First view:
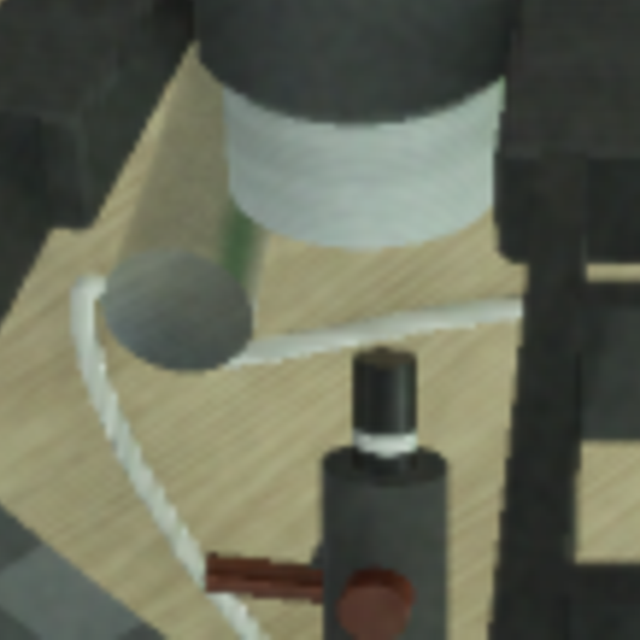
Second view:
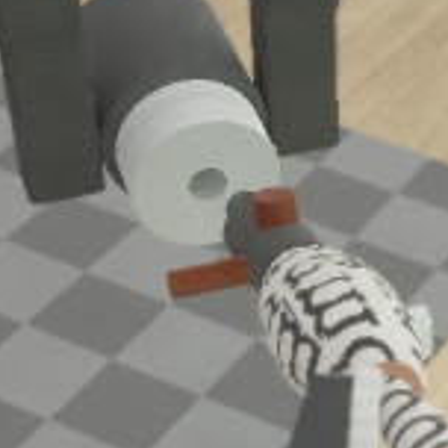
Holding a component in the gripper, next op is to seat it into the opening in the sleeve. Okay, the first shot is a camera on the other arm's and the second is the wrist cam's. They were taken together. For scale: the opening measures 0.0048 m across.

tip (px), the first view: (385, 356)
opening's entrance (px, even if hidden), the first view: (366, 178)
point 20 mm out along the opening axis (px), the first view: (380, 407)
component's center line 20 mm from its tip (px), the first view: (386, 610)
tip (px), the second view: (244, 207)
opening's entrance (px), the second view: (208, 184)
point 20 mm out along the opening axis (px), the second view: (255, 285)
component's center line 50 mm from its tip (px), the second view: (375, 380)
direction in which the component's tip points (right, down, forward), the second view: [-0.37, -0.38, 0.85]
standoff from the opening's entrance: 11.7 mm
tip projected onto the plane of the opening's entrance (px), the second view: (216, 150)
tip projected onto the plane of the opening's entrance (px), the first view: (376, 214)
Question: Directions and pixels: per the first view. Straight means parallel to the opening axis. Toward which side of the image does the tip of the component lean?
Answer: Right
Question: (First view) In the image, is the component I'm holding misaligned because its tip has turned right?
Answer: Yes
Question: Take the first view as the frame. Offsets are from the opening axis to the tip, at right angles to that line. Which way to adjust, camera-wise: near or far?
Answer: Far.
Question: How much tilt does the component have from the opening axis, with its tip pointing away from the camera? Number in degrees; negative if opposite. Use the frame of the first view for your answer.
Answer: +17
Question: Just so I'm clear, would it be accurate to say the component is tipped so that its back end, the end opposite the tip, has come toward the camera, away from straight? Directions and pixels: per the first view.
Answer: Yes
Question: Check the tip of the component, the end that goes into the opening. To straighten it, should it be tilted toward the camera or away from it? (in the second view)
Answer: Toward the camera
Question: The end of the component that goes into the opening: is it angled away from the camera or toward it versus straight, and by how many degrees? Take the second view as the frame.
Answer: Away from the camera, 17°
